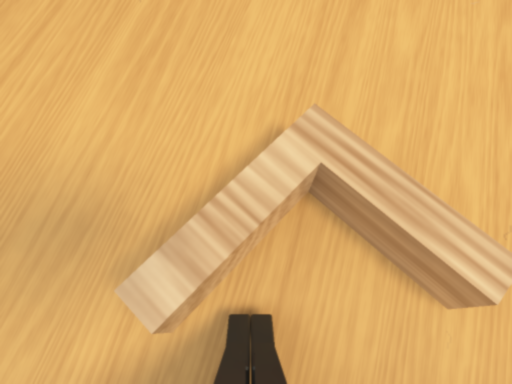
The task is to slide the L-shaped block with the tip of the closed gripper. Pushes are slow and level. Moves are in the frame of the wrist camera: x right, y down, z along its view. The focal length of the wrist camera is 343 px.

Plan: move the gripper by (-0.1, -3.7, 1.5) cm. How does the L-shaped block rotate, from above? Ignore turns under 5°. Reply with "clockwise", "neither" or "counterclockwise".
clockwise

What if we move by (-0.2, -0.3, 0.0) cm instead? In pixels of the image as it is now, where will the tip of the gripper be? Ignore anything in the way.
(245, 322)

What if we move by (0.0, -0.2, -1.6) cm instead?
(249, 348)
